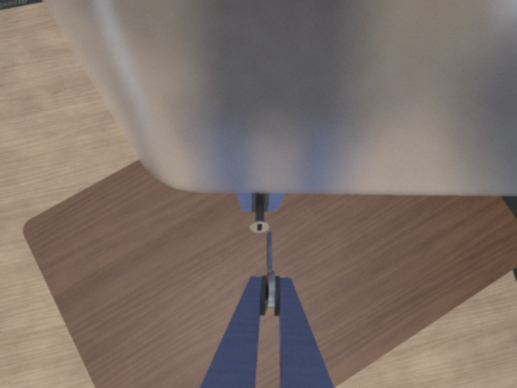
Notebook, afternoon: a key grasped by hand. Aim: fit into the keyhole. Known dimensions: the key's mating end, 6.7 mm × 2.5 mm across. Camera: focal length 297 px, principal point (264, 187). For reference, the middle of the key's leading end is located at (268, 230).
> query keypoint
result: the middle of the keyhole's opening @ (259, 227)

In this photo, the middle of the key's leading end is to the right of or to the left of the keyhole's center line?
right
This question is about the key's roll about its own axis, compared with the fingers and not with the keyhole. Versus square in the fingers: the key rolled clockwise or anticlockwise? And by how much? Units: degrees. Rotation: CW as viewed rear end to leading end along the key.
Can't tell exactly from this view: somewhere between 30° clockwise and 10° anticlockwise. A closer look or another angle would help.
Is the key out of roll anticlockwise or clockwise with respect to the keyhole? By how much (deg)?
Can't tell exactly from this view: somewhere between 25° clockwise and 15° anticlockwise. A closer look or another angle would help.
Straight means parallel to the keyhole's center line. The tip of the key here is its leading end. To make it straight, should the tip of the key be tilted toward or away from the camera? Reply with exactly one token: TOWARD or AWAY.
AWAY
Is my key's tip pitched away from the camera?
No.
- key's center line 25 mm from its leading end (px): (269, 266)
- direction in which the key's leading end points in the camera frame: [0.00, -0.77, 0.63]
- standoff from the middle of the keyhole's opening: 3 mm
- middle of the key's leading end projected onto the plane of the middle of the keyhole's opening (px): (268, 227)
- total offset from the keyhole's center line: 6 mm
